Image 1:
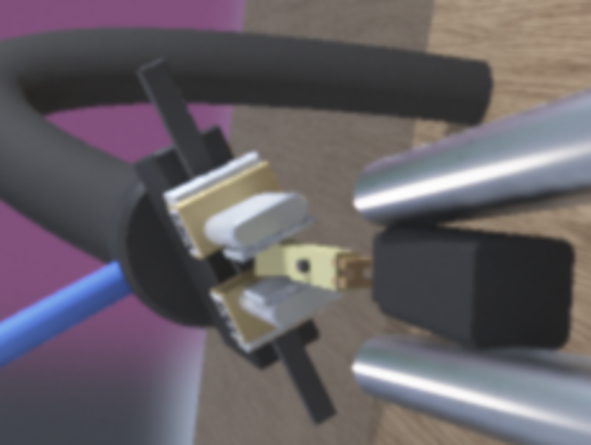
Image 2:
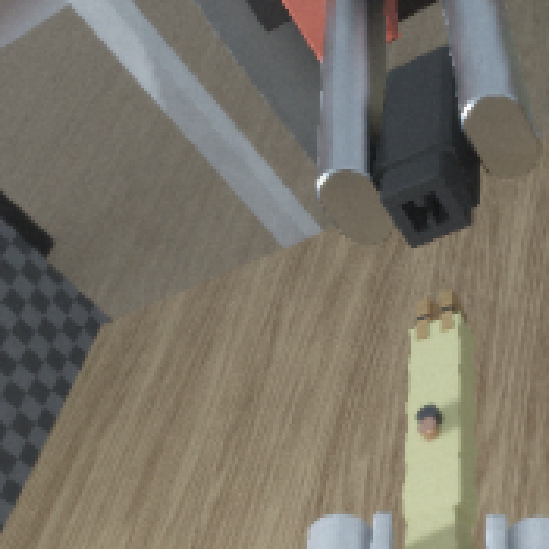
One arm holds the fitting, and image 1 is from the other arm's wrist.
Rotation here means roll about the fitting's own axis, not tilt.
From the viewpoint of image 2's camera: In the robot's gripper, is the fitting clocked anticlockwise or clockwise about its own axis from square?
Anticlockwise
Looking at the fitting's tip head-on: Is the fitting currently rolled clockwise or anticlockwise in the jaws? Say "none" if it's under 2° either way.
Clockwise
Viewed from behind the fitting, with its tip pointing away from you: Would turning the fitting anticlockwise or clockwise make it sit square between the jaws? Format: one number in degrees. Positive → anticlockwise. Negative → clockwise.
-26
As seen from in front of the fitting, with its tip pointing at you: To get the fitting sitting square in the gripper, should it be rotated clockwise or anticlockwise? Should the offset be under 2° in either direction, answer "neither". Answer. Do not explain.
Anticlockwise
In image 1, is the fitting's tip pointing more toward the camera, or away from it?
Toward
